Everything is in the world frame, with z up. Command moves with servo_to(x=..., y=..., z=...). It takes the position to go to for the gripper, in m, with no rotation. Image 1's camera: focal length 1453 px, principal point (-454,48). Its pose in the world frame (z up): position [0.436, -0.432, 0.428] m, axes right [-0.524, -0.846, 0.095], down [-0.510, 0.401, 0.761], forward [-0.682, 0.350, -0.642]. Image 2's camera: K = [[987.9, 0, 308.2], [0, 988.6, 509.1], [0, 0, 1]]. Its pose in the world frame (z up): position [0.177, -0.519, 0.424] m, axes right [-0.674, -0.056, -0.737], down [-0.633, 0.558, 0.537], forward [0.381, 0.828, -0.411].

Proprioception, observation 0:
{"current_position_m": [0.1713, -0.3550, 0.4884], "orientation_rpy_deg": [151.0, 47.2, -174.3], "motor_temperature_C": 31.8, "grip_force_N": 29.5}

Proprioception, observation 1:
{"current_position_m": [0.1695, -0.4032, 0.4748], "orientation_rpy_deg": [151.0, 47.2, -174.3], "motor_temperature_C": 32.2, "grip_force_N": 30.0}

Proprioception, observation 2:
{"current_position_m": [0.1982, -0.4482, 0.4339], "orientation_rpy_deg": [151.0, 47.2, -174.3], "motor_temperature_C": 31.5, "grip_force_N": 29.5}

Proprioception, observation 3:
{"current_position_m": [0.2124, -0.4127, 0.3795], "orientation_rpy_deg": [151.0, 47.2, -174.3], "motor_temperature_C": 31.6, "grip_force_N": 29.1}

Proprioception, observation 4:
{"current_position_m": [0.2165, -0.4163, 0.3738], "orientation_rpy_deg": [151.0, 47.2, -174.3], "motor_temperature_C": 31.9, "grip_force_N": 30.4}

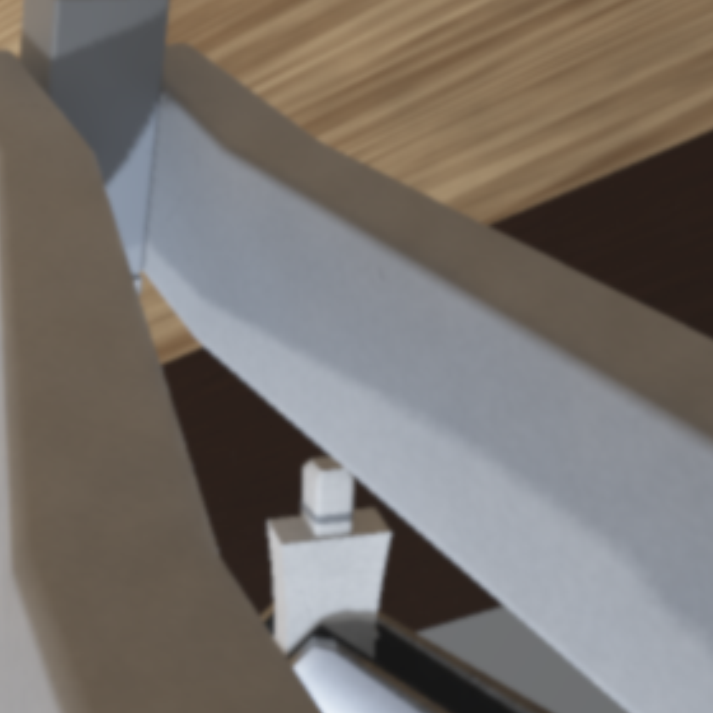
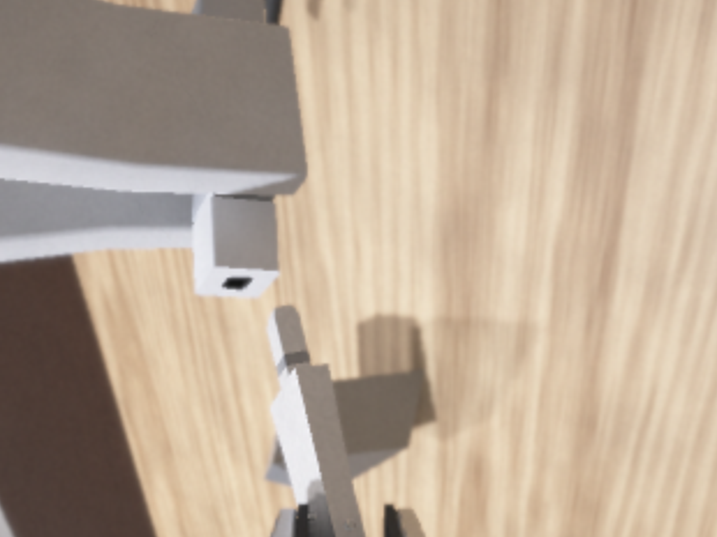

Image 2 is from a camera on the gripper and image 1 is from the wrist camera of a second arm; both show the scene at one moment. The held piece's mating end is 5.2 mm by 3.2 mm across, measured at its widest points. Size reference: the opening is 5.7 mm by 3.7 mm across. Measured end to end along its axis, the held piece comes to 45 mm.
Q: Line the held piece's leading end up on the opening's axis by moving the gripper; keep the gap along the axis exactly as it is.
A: servo_to(x=0.2305, y=-0.3882, z=0.3682)
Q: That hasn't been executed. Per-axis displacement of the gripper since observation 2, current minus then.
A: [0.0183, 0.0319, -0.0601]
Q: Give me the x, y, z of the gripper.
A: [0.2165, -0.4163, 0.3738]
